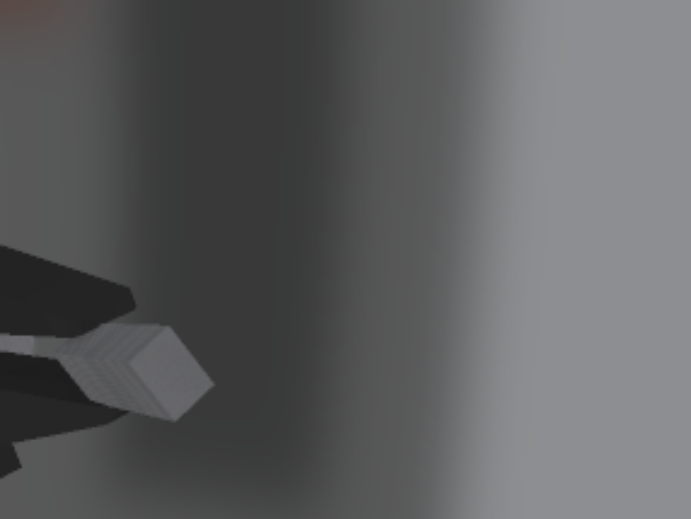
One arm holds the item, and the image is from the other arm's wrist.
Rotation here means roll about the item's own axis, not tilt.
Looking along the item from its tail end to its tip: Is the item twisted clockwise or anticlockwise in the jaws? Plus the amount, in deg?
17° clockwise

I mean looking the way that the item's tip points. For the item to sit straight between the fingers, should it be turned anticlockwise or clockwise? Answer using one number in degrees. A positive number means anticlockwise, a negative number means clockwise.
17

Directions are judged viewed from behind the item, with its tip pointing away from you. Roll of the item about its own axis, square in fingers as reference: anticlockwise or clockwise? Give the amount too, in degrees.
17° clockwise

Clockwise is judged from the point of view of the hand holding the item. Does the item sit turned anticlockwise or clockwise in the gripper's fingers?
clockwise
